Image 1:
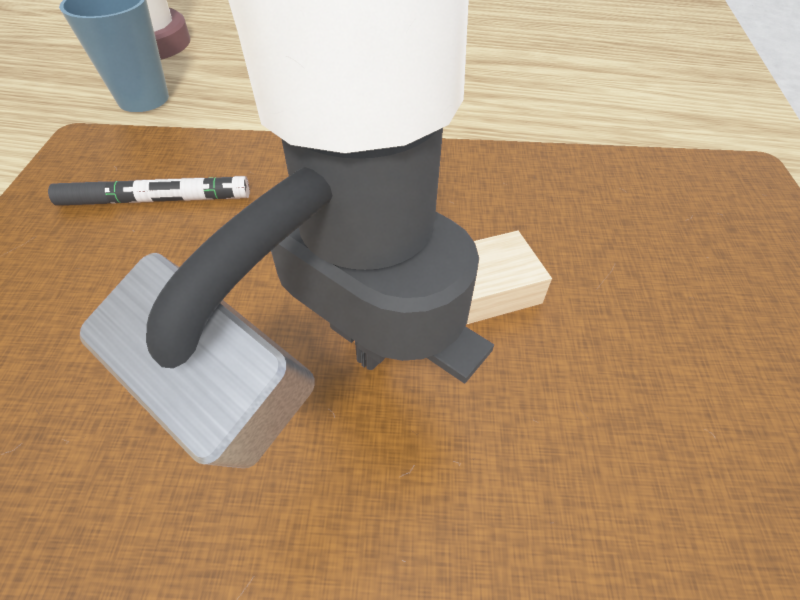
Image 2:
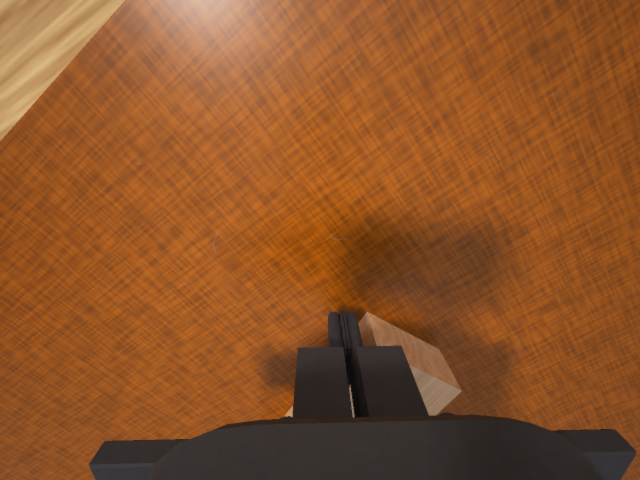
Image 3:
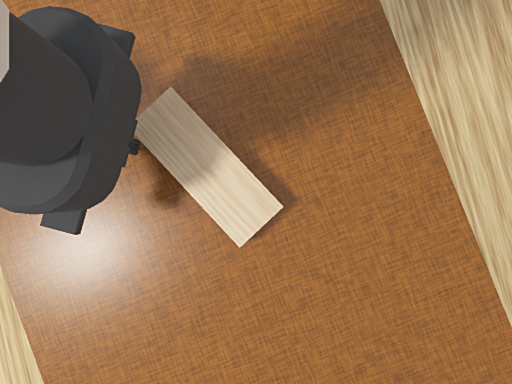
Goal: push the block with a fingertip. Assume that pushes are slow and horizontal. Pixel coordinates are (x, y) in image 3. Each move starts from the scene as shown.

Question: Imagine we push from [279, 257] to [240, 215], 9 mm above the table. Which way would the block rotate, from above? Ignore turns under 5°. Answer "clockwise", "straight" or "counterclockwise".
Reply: straight

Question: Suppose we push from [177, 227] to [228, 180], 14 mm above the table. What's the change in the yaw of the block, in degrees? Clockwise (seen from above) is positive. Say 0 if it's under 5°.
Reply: -28

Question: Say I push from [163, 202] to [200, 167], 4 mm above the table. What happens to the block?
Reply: It slides, and turns clockwise by about 5° (seen from above).
